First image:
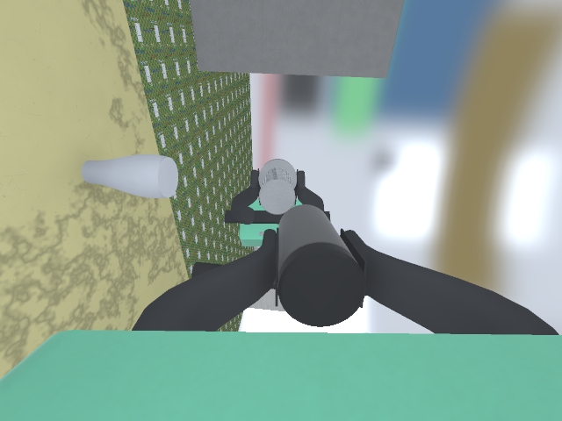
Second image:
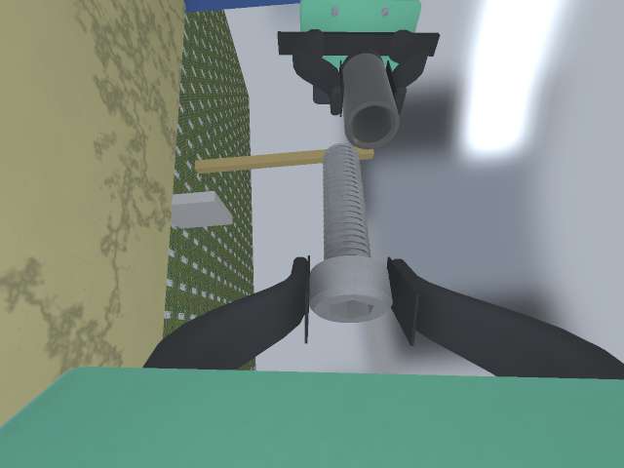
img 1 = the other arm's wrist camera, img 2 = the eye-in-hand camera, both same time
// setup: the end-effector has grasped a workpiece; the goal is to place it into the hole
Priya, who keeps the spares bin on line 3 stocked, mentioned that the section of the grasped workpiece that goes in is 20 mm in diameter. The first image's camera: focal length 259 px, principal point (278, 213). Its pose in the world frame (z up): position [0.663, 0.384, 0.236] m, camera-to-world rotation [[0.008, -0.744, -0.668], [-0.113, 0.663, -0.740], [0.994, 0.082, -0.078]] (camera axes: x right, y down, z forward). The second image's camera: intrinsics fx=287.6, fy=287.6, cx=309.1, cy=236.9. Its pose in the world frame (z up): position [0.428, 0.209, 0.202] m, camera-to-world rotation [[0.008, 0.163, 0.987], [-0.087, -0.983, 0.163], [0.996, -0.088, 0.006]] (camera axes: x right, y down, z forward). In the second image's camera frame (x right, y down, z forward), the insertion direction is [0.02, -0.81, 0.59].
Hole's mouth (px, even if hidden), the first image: (304, 229)
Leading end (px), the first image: (277, 197)
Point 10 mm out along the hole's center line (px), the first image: (302, 223)
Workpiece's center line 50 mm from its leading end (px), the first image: (277, 183)
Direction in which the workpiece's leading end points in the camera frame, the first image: [0.00, 0.26, -0.97]
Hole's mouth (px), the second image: (371, 126)
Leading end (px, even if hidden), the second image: (340, 157)
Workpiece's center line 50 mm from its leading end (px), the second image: (345, 228)
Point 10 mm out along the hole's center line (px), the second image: (373, 138)
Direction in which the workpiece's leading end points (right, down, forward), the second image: [0.02, -0.81, 0.59]
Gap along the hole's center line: 3.7 mm
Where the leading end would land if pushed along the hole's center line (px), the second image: (340, 153)
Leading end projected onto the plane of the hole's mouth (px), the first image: (277, 198)
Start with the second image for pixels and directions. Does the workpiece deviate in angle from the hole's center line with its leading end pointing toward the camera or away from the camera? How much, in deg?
0.0 deg
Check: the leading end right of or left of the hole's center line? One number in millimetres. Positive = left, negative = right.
17.9
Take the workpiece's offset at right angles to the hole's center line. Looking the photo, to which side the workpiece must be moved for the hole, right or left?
Right
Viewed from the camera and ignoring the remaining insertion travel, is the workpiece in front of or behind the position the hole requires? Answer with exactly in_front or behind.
behind
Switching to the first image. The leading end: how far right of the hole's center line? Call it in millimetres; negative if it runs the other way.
-11.2
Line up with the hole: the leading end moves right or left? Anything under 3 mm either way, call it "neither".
Right
